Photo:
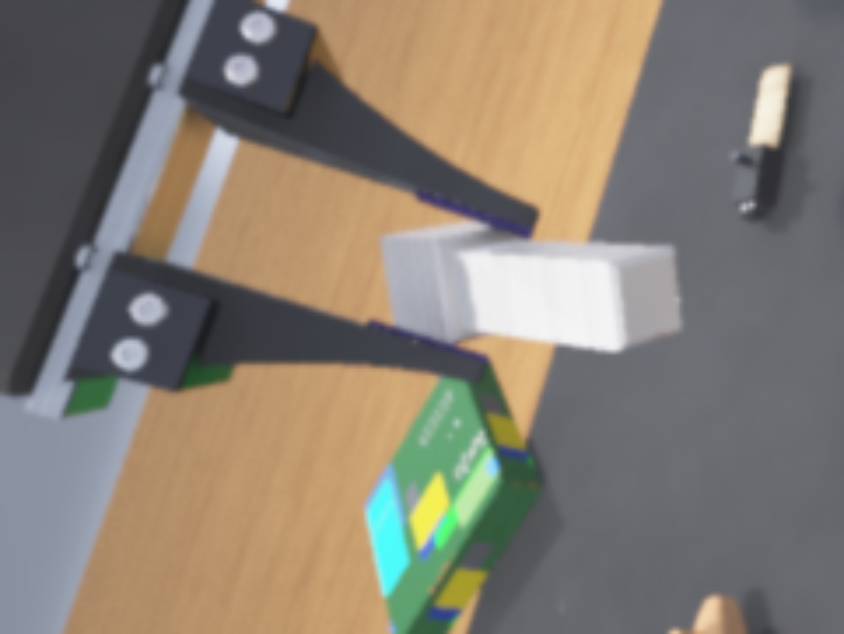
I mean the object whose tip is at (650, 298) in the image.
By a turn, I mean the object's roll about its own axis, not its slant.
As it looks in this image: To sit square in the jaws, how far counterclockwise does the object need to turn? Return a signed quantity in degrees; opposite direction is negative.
-28
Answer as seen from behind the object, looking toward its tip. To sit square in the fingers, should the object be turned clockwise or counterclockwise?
Counterclockwise
